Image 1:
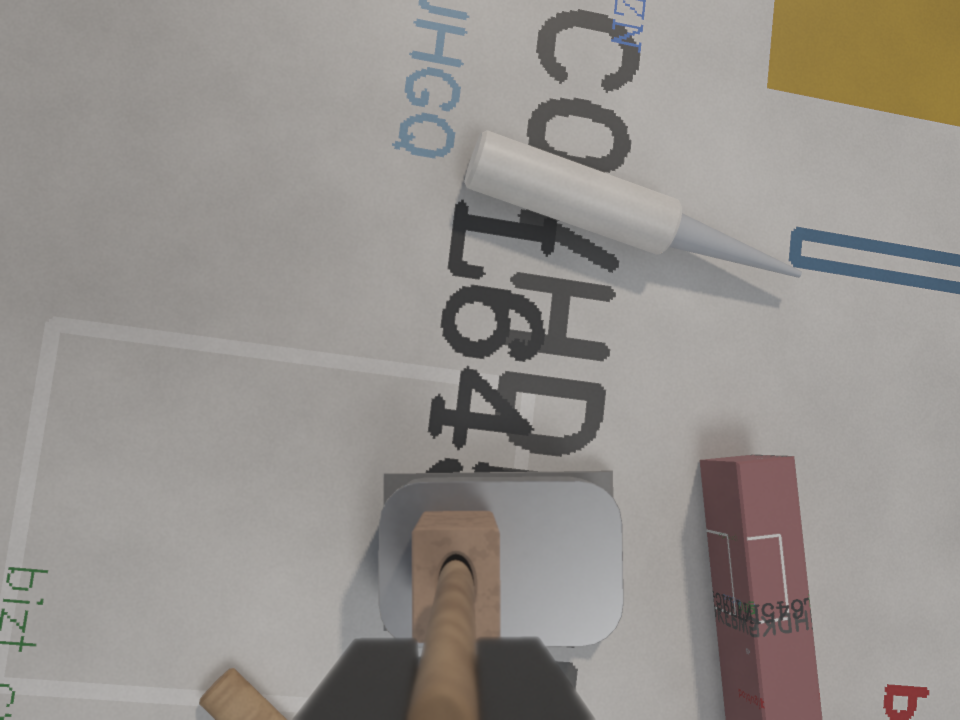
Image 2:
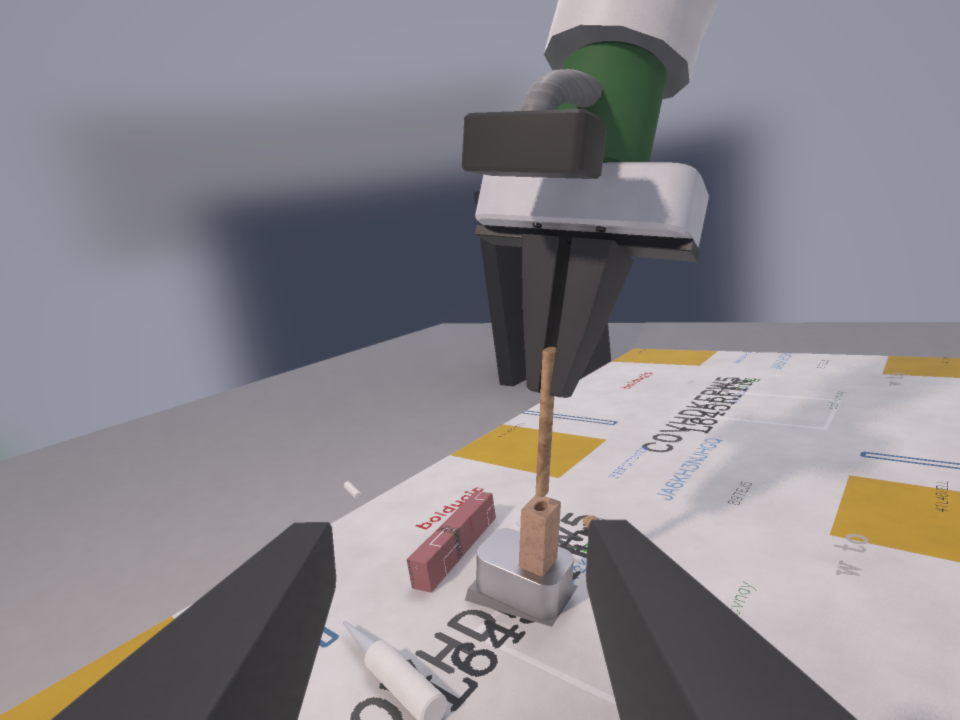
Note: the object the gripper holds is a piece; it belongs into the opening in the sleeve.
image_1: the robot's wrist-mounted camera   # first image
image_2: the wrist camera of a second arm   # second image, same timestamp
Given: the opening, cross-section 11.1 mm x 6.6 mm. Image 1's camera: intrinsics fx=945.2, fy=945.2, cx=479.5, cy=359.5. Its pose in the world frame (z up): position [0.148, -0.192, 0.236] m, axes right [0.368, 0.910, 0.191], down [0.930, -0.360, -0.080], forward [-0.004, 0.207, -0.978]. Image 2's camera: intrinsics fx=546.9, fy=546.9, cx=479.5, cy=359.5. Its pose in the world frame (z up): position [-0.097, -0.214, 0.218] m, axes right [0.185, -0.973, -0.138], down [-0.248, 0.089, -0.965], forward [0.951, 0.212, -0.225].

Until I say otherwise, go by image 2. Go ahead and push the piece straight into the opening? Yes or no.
Yes. It's lined up and straight, so push it straight in.
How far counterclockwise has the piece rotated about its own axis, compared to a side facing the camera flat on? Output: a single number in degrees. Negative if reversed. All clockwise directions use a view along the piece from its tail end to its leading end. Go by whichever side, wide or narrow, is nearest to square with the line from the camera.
-24
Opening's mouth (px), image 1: x=456, y=585
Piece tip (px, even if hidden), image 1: x=455, y=592
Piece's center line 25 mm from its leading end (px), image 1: x=453, y=619
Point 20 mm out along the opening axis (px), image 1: x=454, y=604
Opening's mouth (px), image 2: x=541, y=505
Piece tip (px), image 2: x=542, y=493
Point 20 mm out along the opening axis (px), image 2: x=543, y=474
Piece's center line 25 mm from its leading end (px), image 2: x=544, y=453
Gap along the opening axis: 7.8 mm
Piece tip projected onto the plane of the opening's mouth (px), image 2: x=541, y=505
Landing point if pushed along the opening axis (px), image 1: x=456, y=585
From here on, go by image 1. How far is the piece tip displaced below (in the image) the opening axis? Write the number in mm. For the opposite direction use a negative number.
0.0
